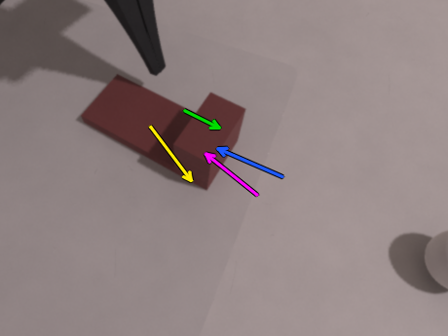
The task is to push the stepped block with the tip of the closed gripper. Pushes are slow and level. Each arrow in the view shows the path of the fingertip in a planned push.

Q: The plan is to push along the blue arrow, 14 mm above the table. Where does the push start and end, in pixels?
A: From (282, 176) to (218, 148)

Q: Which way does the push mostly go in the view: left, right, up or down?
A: left

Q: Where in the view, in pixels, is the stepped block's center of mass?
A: (179, 132)

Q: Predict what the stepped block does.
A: It slides along with almost no turn.
